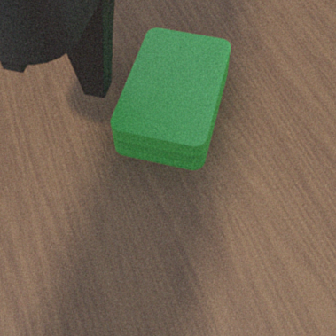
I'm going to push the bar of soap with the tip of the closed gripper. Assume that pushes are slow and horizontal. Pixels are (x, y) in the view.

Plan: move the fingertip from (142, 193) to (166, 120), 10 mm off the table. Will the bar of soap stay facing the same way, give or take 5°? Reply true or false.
true
